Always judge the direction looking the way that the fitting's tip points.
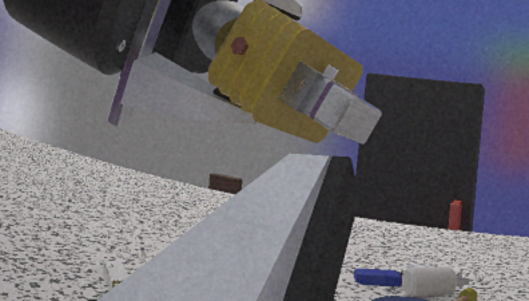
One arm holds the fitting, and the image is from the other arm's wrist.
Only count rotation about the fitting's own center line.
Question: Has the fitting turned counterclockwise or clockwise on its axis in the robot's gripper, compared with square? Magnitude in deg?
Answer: 13° counterclockwise

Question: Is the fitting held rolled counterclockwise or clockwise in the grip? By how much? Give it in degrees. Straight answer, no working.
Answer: 13° counterclockwise
